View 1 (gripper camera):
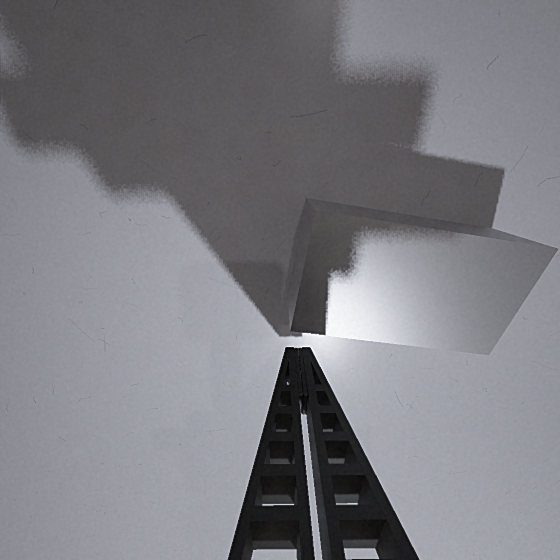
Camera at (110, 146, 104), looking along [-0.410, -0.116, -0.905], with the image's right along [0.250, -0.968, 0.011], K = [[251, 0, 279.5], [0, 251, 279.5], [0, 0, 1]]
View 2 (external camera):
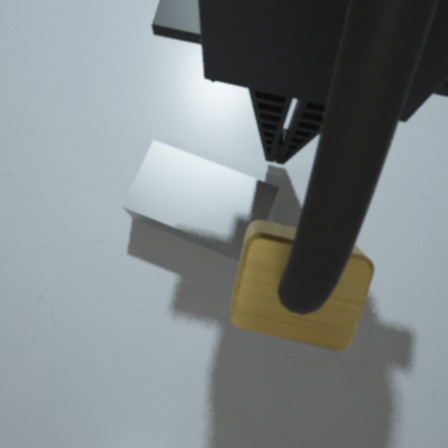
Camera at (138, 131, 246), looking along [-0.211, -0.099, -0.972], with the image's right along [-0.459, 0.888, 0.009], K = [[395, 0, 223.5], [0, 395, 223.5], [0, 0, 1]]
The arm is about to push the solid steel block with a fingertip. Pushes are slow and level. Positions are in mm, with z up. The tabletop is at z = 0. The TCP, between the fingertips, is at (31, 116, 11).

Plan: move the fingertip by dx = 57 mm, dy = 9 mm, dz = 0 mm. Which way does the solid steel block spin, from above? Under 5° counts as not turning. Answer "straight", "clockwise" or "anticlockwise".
clockwise

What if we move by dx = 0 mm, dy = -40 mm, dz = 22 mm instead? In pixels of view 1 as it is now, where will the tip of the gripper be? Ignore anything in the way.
(394, 412)
